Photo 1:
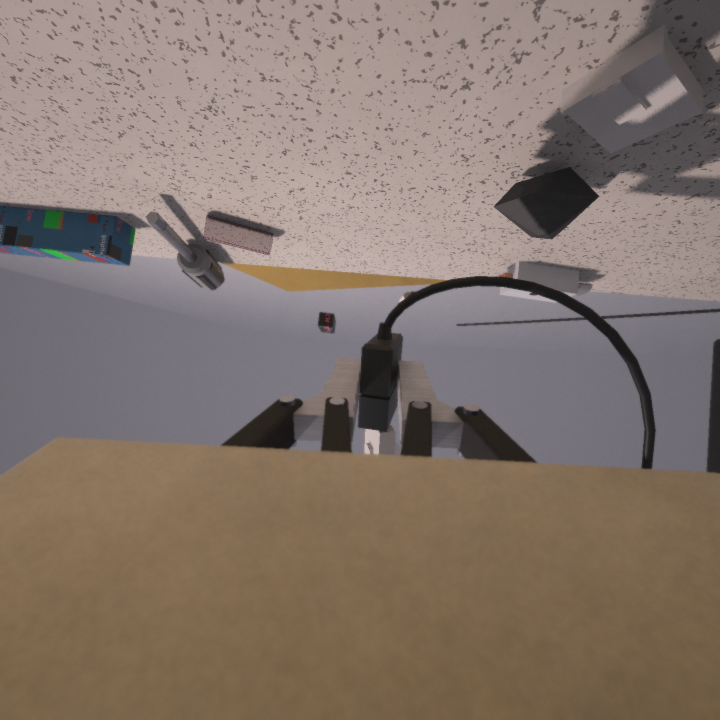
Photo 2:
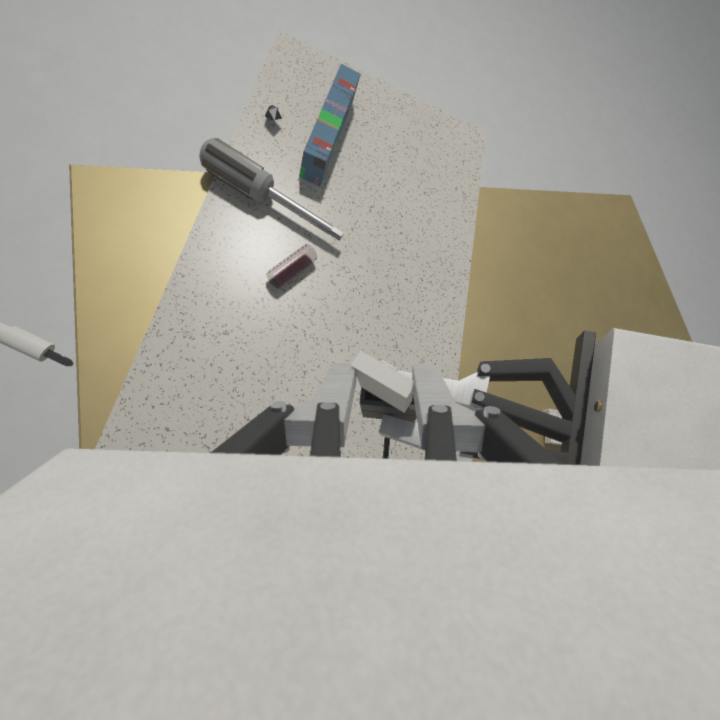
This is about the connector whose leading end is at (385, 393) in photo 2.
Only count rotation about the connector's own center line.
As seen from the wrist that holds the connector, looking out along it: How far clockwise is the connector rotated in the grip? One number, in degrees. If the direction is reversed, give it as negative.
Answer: 30.8
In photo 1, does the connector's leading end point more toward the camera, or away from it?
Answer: Toward
